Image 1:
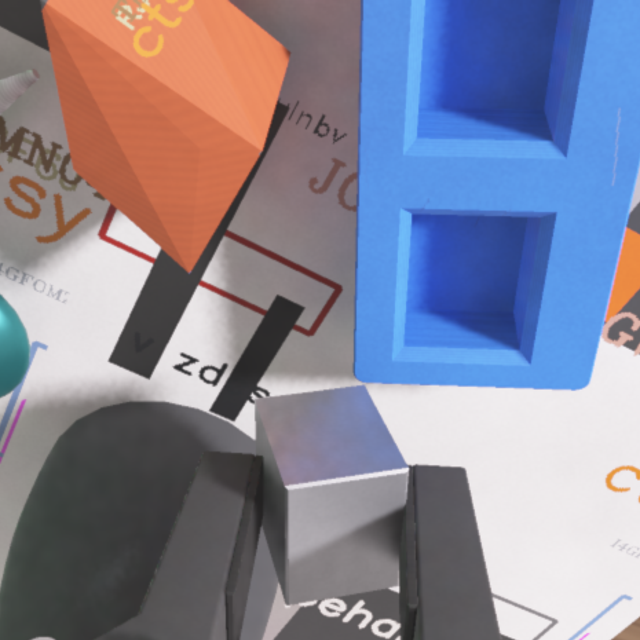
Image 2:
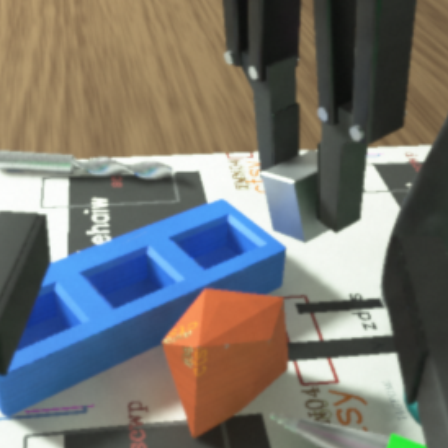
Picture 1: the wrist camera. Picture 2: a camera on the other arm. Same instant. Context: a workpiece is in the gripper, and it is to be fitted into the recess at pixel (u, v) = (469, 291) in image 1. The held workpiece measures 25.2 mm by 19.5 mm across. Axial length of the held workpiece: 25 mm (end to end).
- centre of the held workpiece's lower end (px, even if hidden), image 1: (308, 449)
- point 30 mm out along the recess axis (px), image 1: (480, 400)
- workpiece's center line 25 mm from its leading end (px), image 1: (346, 541)
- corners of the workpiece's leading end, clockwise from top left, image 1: (256, 399), (361, 385), (356, 493), (259, 508)
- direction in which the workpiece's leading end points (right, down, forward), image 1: [-0.24, -0.55, 0.80]
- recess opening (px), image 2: (217, 240)
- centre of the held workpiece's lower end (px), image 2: (313, 224)
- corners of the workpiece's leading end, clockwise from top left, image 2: (274, 231), (321, 207), (353, 218), (305, 243)
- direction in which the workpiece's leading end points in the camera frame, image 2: [0.22, 0.91, 0.35]
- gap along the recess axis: 1.4 cm
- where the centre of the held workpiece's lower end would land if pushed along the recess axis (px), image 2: (309, 254)
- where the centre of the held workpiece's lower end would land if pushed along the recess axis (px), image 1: (314, 399)
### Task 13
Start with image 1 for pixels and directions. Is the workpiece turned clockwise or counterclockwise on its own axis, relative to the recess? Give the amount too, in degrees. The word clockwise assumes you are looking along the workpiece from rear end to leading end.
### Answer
clockwise, 1.7°
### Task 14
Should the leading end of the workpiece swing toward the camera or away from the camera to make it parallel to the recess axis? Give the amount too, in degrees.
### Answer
toward, 4.6°
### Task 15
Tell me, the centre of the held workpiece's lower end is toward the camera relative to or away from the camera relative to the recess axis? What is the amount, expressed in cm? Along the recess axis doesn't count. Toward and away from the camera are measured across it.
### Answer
away, 2.5 cm
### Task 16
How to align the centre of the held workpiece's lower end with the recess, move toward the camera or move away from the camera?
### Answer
toward
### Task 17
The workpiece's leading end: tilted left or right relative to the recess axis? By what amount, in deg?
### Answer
left, 18.2°
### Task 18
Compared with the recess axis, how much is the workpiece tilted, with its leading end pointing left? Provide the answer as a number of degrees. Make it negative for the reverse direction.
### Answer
18.2
